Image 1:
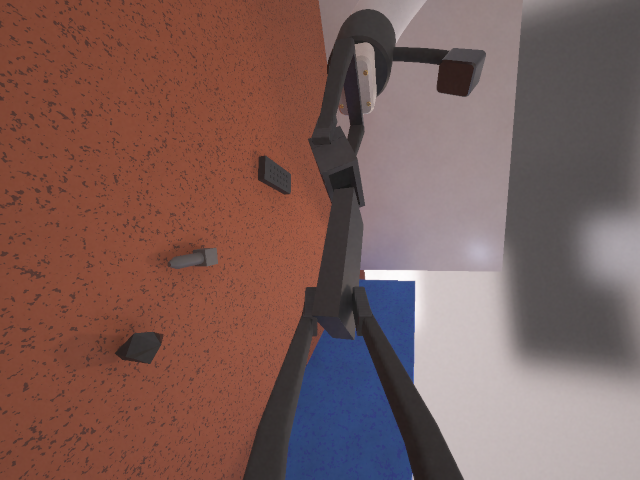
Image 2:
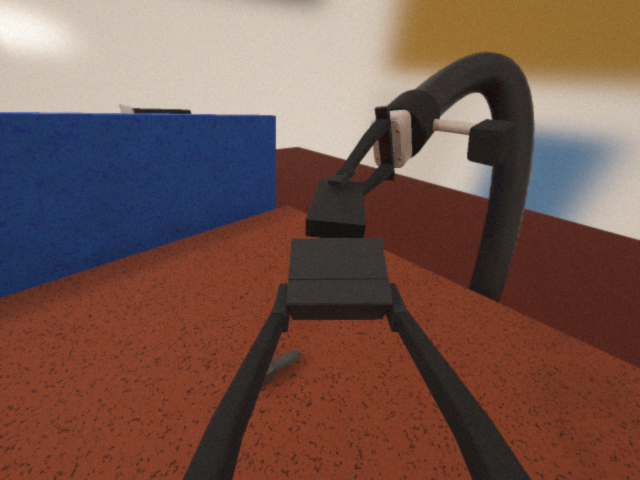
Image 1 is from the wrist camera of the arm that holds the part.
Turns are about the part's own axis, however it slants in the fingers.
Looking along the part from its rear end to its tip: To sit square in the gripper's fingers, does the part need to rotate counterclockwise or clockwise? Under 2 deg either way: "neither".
clockwise
